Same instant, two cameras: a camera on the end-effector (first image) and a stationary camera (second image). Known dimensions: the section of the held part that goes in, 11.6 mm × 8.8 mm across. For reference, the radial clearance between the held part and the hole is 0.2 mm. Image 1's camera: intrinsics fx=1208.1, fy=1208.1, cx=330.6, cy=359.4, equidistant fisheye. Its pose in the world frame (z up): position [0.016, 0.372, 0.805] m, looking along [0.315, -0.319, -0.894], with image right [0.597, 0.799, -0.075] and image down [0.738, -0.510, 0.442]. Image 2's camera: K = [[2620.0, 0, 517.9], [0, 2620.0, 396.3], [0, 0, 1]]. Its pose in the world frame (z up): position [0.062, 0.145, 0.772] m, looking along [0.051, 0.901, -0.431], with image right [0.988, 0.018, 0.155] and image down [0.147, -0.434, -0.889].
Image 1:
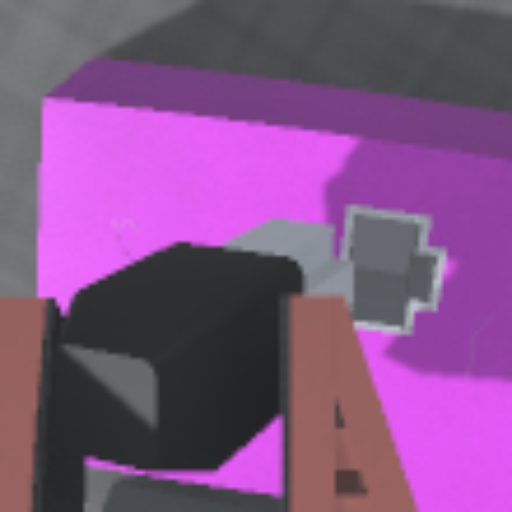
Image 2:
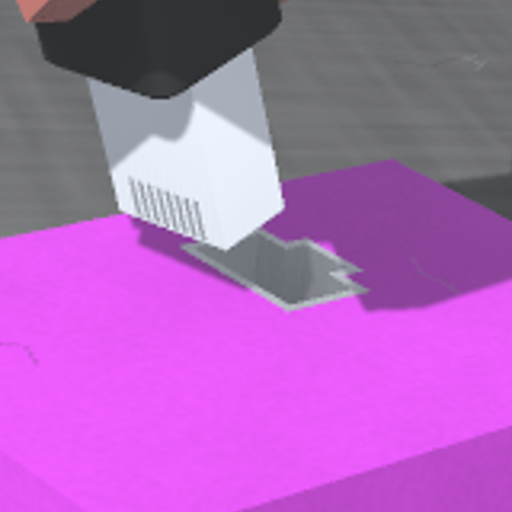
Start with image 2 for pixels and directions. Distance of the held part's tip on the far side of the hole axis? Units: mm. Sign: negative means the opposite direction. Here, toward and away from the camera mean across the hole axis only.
-4.7
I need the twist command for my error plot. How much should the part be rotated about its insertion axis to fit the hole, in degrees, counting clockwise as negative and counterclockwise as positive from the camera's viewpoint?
-6.8°
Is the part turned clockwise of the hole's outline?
No.
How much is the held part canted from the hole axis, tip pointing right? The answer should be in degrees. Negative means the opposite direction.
15.9
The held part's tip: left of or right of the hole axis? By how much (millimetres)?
6.1 mm left
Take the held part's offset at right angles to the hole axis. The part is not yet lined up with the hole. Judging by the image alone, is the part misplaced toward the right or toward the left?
Toward the left
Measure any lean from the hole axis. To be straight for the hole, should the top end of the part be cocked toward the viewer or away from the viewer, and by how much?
Away from the viewer, 10.5°
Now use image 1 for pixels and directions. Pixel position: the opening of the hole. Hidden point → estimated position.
(380, 271)
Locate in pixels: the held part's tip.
(303, 277)
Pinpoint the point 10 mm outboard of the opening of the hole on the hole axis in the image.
(376, 310)
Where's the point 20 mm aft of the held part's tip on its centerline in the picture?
(209, 338)
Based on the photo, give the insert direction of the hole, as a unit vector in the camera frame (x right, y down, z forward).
[0.07, -0.44, 0.89]
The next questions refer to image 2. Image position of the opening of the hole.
(273, 268)
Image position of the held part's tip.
(202, 212)
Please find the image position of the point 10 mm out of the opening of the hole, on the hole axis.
(288, 153)
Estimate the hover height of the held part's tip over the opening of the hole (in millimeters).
6.1
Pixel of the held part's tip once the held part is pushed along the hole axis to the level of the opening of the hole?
(194, 283)
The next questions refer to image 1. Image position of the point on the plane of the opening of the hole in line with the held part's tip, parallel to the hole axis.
(308, 255)
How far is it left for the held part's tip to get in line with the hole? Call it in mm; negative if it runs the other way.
-7.7
